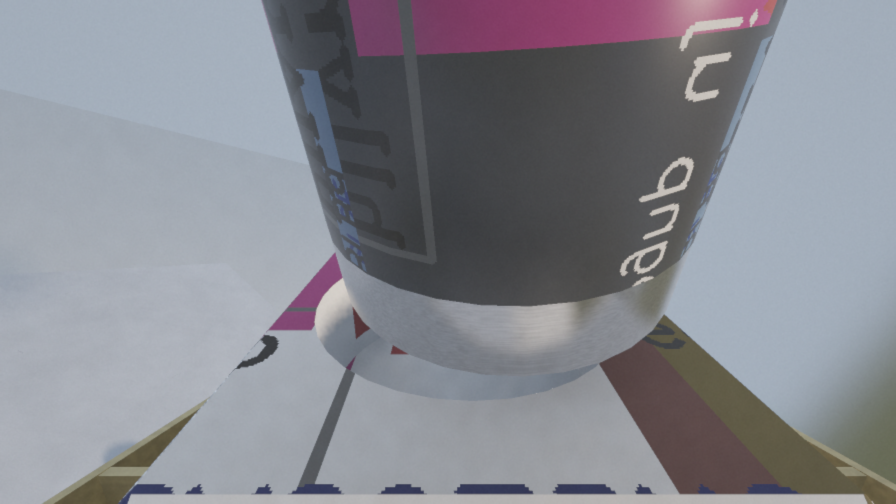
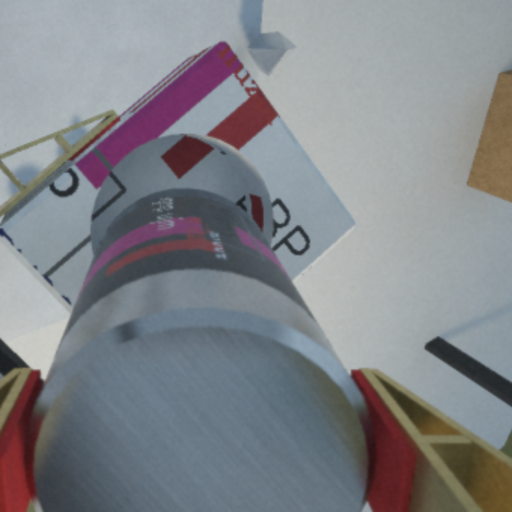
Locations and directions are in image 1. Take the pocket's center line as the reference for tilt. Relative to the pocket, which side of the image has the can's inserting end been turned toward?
Right
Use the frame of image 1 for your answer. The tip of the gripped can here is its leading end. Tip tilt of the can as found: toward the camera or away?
As found, the tip is tilted 14° away from the camera.
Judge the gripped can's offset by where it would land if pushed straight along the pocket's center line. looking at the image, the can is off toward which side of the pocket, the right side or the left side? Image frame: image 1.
the right side
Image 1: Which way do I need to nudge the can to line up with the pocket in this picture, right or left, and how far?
Left, 6.9 mm
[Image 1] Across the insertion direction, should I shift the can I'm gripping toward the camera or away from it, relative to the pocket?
I should shift it away from the camera.
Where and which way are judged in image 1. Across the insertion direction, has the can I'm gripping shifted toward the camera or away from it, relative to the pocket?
It has shifted toward the camera.
